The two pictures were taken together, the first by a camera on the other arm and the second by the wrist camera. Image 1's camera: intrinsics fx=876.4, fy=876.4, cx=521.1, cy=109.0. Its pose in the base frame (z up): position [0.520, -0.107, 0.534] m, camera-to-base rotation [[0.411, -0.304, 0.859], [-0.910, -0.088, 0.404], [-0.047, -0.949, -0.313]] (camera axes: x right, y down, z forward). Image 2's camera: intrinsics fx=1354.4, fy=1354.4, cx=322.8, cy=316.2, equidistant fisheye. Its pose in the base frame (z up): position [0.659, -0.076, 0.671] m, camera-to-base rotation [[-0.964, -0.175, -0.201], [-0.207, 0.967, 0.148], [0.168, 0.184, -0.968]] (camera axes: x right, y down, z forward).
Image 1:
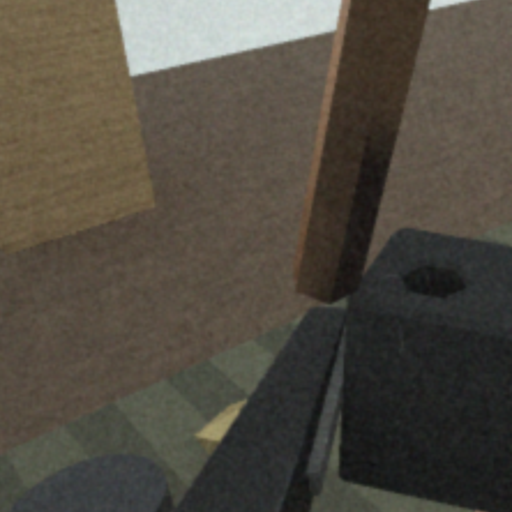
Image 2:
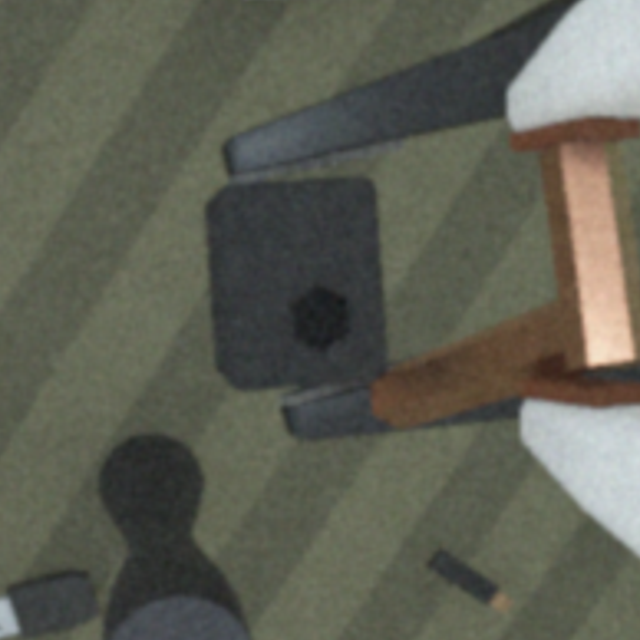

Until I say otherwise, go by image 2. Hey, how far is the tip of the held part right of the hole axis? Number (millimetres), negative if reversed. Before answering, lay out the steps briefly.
Tip at (395, 398), hole at (321, 318)
Gap along the axis ≈ 2.5 mm
Pushed straight in, it lands at (392, 396)
Its miss has a component of 70.9 px right
Scale that way ≈ 6.42 px/mm
Offset = 70.9 / 6.42 = 11.0 mm
=> +11.0
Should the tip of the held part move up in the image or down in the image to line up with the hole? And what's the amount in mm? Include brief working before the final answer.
Tip at (395, 398), hole at (321, 318)
Gap along the axis ≈ 2.5 mm
Pushed straight in, it lands at (392, 396)
Its miss has a component of 78.9 px down in the image
Scale that way ≈ 6.51 px/mm
Offset = 78.9 / 6.51 = 12.1 mm
=> up, 12.1 mm
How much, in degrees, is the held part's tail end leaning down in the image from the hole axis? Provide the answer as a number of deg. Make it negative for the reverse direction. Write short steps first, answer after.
Tip at (395, 398)
50 mm back along its center line: (562, 338)
If it were straight, that would be at (480, 436)
The difference has a component of 94.9 px up in the image
At about 8.44 px/mm, that's 94.9 / 8.44 = 11.2 mm
Its tail end leans asin(11.2 / 50) = 13° that way, so its tip points down in the image
=> -13
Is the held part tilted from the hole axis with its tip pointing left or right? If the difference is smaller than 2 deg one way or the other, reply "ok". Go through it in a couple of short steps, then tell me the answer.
Tip at (395, 398)
50 mm back along its center line: (562, 338)
If it were straight, that would be at (480, 436)
The difference has a component of 88.0 px right
At about 8.09 px/mm, that's 88.0 / 8.09 = 10.9 mm
Its tail end leans asin(10.9 / 50) = 13° that way, so its tip points left
=> left
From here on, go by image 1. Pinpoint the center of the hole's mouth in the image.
(433, 277)
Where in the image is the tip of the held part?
(325, 280)
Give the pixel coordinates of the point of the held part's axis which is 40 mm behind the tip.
(377, 36)
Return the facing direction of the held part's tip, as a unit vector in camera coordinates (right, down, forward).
[-0.27, 0.79, 0.55]
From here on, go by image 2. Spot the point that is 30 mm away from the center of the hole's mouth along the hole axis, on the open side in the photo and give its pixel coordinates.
(354, 326)
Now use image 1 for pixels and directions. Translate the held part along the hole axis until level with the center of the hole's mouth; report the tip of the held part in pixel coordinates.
(324, 296)
